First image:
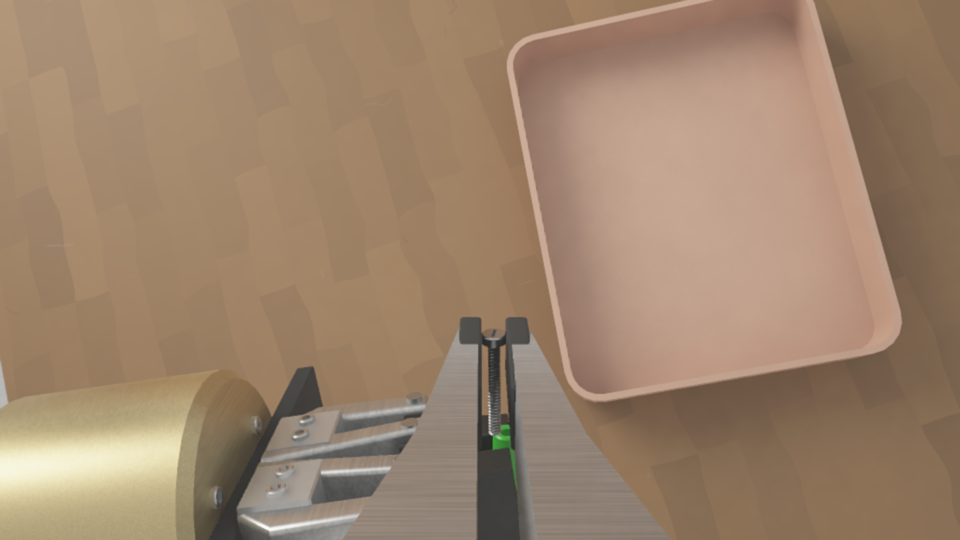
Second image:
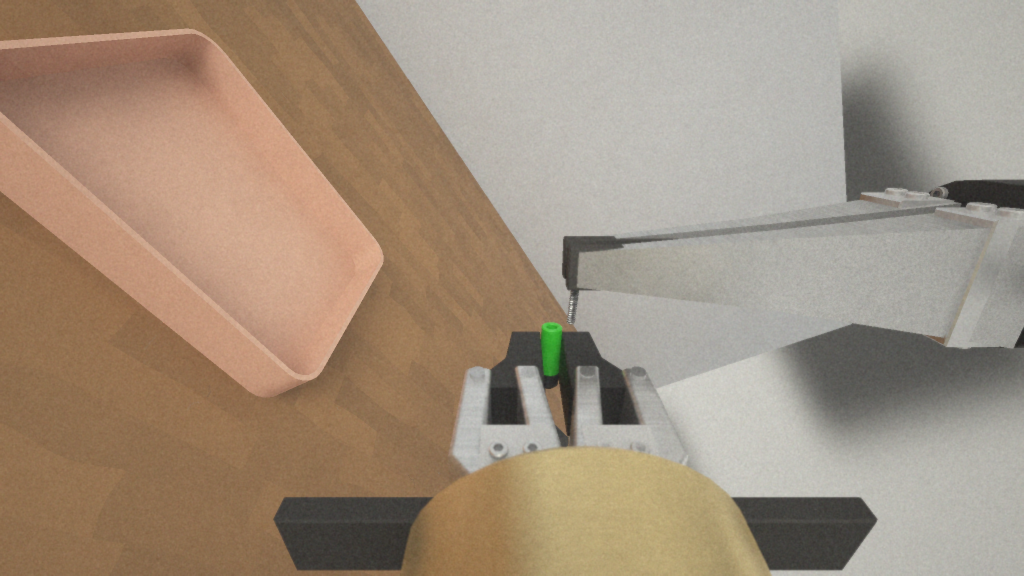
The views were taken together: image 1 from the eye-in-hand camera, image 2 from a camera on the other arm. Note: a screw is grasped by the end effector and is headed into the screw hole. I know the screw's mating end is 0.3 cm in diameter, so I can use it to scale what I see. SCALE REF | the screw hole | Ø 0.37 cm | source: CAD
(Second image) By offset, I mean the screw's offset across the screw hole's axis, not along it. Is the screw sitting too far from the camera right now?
No
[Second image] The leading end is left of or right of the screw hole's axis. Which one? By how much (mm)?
Right, 6.2 mm
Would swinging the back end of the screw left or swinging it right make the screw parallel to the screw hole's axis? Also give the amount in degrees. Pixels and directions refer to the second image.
Left, 2.5 deg
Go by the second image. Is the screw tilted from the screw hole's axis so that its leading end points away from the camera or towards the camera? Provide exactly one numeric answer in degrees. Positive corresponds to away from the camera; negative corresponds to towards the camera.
0.2
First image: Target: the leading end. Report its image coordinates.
[495, 432]
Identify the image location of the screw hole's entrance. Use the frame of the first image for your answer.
[507, 431]
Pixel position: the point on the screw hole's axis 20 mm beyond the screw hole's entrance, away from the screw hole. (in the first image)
[508, 356]
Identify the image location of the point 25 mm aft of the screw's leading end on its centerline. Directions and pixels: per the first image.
[493, 337]
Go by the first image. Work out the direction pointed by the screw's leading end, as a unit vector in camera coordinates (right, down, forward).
[0.02, 0.93, 0.37]
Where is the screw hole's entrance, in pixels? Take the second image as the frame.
[551, 326]
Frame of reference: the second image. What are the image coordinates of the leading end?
[570, 322]
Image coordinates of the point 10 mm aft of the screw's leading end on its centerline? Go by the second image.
[574, 295]
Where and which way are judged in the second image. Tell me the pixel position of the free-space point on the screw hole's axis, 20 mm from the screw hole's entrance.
[555, 271]
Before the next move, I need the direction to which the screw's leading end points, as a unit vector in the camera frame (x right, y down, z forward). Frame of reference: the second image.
[-0.07, 0.92, 0.38]
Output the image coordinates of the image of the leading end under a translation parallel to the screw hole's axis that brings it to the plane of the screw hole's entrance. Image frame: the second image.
[569, 331]
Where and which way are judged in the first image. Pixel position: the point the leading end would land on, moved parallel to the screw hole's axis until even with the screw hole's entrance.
[495, 444]
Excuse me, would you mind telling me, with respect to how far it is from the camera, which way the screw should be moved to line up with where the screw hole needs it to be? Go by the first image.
Farther from the camera
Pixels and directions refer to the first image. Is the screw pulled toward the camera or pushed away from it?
pulled
